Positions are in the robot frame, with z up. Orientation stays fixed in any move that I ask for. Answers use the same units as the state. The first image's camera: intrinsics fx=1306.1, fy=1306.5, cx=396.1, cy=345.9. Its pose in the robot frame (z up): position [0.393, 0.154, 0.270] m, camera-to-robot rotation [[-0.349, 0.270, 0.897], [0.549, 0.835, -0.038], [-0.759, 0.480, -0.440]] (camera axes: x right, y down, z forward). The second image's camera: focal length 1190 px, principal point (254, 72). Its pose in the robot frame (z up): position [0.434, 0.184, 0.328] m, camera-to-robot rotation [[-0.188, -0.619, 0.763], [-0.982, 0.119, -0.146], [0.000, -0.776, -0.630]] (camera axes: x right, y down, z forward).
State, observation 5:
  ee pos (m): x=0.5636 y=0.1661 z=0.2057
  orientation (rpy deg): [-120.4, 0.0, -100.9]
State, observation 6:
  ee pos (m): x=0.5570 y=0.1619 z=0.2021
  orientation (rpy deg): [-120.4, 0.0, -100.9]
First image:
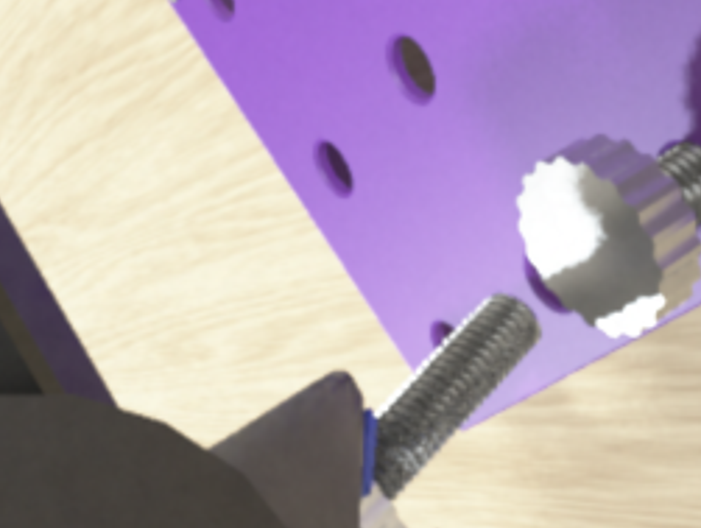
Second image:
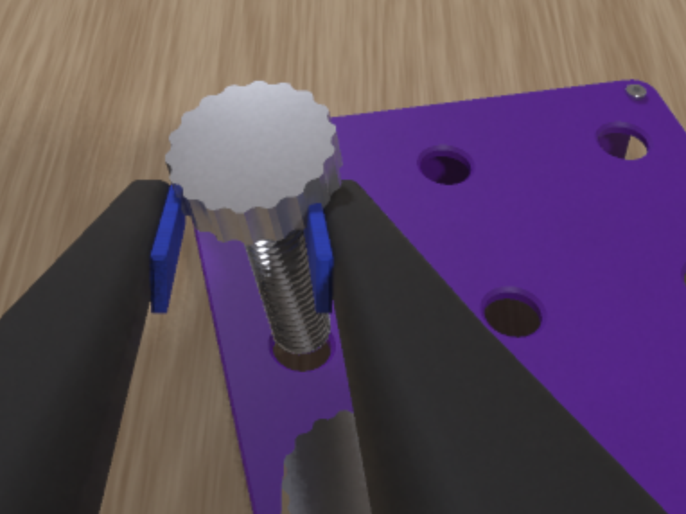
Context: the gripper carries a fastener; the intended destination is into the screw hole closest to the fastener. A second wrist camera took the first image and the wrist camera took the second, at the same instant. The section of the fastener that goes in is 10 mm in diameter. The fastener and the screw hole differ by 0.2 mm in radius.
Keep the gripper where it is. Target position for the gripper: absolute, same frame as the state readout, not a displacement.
x=0.5570 y=0.1619 z=0.2021

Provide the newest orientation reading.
[-120.4, 0.0, -100.9]

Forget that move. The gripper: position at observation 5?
x=0.5636 y=0.1661 z=0.2057

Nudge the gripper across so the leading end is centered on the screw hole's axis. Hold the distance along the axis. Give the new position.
x=0.5642 y=0.1600 z=0.2021
